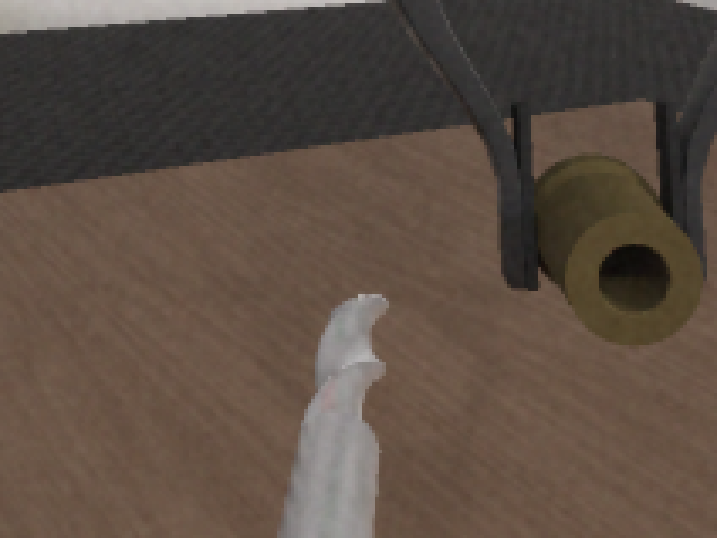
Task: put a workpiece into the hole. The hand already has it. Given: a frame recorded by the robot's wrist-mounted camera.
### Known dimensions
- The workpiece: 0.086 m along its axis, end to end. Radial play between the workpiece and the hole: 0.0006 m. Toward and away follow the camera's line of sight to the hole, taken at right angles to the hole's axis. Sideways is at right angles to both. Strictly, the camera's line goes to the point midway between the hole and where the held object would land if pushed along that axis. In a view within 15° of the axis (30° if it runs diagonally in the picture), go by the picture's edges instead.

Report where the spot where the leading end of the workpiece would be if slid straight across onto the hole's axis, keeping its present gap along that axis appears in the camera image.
(639, 287)
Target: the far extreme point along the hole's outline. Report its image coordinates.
(648, 311)
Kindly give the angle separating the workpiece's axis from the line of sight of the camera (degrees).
20.1 degrees
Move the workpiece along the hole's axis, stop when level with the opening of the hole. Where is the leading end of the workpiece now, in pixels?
(357, 303)
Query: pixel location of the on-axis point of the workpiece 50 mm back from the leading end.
(337, 456)
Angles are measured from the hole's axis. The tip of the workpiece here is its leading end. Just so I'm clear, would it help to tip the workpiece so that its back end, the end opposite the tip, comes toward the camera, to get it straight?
No
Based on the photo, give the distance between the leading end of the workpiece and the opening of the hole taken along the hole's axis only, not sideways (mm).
3.3 mm
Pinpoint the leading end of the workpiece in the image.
(358, 311)
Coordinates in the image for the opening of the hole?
(633, 279)
